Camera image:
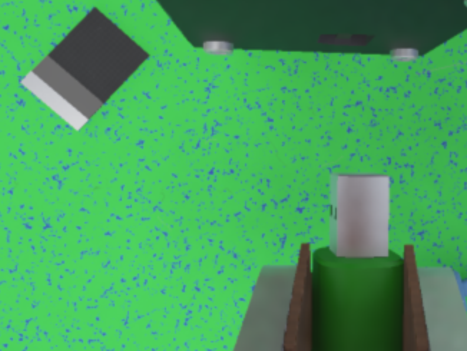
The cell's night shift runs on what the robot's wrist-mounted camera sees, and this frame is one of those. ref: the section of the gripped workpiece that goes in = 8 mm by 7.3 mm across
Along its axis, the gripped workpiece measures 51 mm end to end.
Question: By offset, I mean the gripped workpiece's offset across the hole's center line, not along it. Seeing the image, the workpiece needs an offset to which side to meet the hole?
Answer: The left

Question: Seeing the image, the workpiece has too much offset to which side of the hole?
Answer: The right

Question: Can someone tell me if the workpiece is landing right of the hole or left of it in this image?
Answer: It's landing right of it.
